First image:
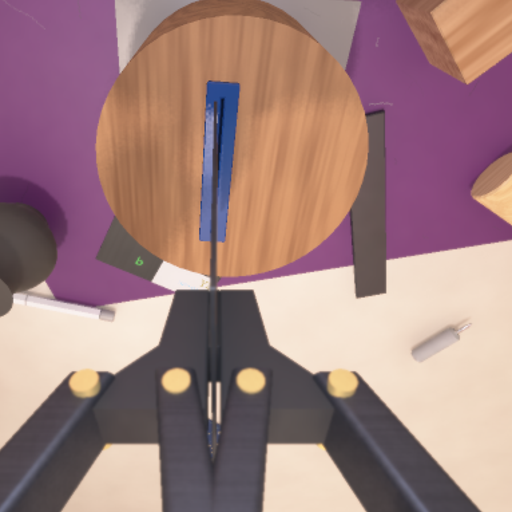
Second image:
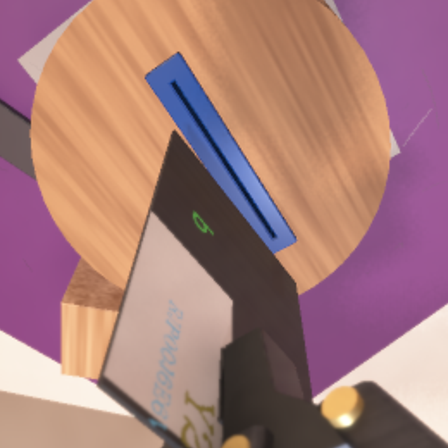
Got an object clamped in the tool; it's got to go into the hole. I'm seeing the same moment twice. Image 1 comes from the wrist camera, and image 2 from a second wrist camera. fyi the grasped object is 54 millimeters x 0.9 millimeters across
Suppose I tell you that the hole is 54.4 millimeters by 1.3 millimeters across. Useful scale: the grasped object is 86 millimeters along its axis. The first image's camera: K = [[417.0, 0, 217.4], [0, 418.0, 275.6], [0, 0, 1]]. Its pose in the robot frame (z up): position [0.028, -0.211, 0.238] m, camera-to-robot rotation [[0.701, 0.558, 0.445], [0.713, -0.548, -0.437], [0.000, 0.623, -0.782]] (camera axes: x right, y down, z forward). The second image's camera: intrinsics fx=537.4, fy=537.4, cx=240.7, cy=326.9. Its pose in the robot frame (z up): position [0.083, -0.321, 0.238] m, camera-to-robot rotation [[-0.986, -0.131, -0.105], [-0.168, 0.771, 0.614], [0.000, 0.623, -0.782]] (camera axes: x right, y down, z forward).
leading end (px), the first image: (215, 184)
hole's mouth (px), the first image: (217, 172)
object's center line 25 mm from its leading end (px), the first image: (215, 223)
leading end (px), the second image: (240, 213)
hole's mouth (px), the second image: (228, 167)
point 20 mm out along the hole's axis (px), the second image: (226, 197)
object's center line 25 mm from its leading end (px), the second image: (239, 264)
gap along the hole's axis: 21 mm
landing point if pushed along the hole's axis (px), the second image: (240, 181)
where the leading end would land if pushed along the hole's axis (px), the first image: (216, 159)
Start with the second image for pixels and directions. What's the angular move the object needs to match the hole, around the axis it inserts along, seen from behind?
4 degrees clockwise
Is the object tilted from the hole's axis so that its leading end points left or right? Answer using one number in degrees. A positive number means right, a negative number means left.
0
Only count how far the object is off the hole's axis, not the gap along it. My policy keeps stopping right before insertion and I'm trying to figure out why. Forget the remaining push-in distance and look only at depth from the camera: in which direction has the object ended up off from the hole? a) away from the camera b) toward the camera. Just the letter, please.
a
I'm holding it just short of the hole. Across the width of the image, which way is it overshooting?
To the right.
